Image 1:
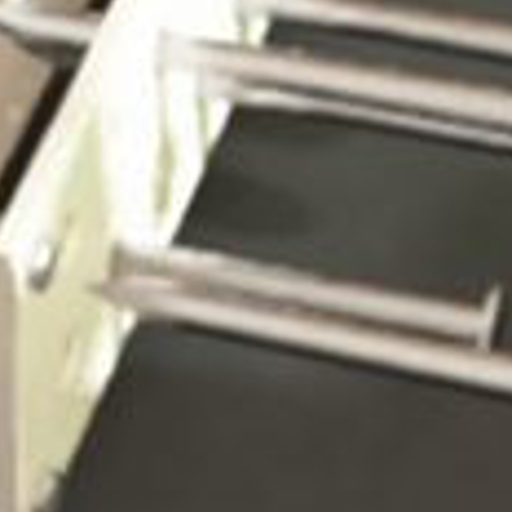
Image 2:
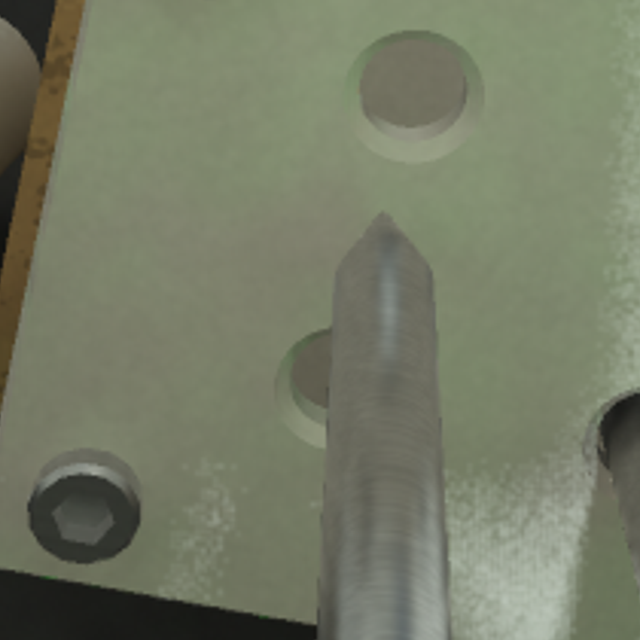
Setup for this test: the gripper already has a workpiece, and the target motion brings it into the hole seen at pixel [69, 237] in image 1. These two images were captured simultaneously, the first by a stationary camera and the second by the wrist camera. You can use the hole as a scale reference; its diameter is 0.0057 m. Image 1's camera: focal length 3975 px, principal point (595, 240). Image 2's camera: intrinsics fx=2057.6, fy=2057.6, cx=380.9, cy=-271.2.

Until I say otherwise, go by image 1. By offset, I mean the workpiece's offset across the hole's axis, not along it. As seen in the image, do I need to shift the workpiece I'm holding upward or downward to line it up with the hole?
upward
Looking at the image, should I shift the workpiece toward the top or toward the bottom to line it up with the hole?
Shift it toward the top of the image.
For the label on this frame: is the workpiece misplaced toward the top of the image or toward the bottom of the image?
Bottom
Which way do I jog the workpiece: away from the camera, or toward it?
toward
